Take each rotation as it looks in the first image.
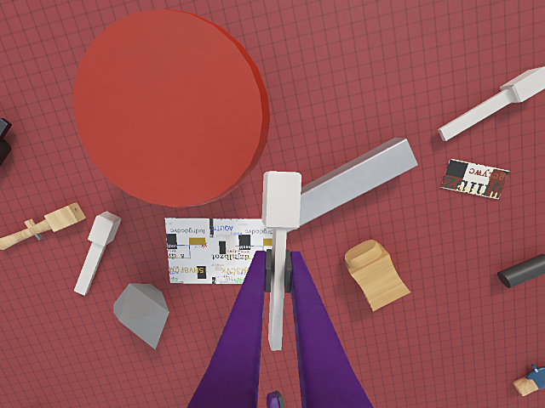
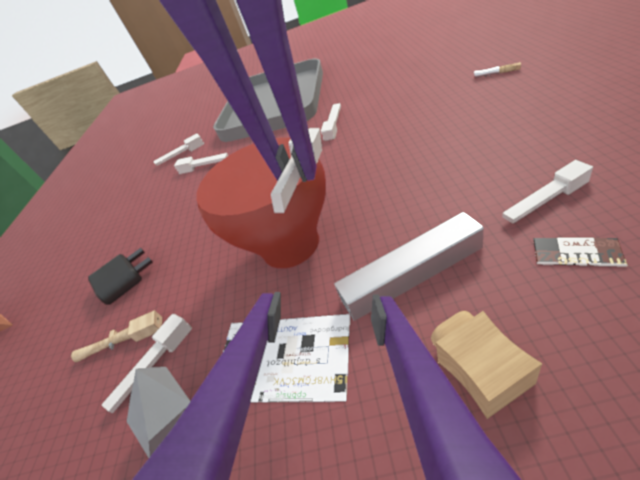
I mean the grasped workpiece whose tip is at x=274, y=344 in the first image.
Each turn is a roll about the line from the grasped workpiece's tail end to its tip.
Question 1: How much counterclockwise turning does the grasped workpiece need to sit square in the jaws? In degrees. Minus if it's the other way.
-9
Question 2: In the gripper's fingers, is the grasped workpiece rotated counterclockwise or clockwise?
Counterclockwise
